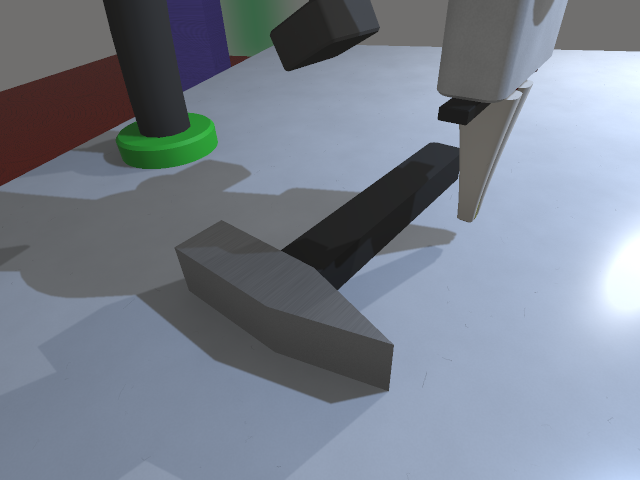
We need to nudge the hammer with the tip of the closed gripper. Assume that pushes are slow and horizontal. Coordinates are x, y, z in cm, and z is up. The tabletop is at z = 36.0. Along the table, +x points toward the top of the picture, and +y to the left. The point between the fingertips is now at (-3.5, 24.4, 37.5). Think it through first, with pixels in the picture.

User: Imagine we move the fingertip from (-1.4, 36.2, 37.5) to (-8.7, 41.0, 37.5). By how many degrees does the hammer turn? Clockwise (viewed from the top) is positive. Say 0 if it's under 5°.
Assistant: Center of mass: (279, 282)
Path: (278, 206) to (175, 284)
Looking along the push, its line passes 4.6 cm right of the center of mass.
Pushing on the right turns it counterclockwise.
Answer: -38
